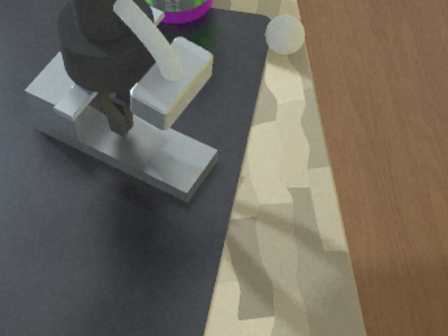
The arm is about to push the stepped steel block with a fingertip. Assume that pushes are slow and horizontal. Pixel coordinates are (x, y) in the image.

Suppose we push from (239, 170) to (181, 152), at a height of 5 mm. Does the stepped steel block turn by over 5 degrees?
No.
